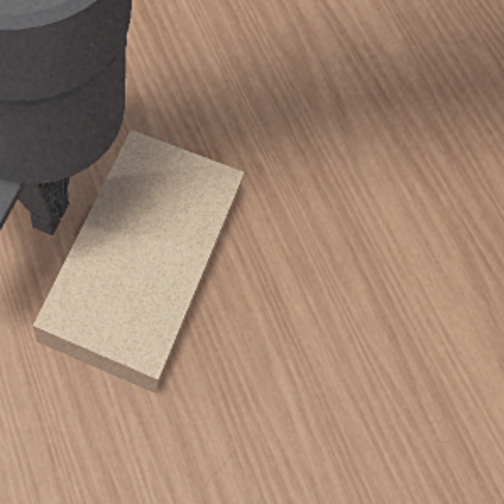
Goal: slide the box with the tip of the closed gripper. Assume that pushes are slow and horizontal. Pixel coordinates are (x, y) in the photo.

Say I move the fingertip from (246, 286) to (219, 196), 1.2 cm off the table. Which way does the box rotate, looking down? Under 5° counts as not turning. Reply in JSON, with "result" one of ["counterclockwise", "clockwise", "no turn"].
{"result": "counterclockwise"}
